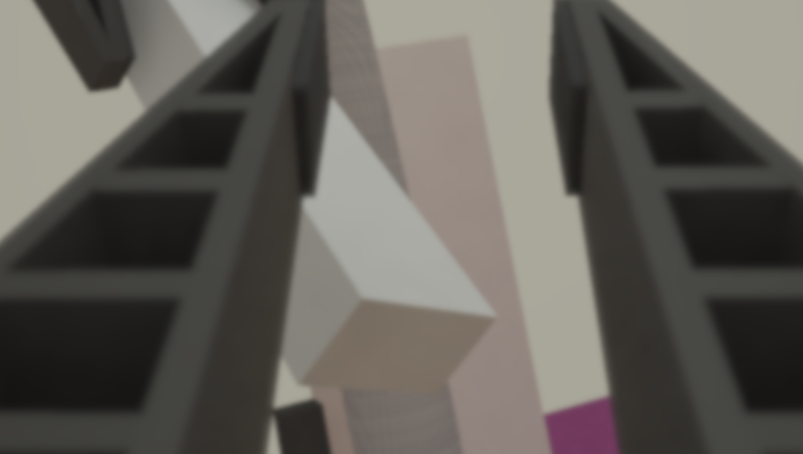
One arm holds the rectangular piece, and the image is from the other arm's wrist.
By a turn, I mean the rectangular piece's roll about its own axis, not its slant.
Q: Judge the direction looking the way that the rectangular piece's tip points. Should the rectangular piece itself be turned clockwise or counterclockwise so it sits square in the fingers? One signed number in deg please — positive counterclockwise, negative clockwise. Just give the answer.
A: -25

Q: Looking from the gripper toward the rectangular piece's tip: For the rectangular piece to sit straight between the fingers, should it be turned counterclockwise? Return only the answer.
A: no
